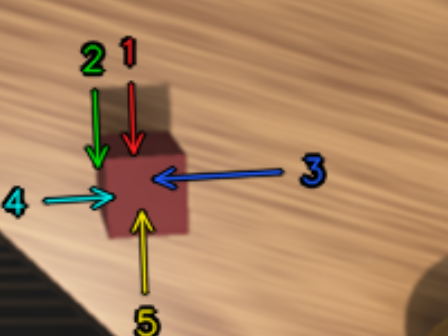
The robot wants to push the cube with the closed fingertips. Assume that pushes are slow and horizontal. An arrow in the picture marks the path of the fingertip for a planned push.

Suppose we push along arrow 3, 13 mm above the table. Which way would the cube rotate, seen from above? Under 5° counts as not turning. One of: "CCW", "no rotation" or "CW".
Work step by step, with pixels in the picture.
The push goes from (280, 172) to (155, 179).
In the picture, it goes mostly left.
The center of mass is at (140, 182).
The push's line passes through the center of mass.
Pushing left, through the center of mass, slides it with almost no turn.
Answer: no rotation
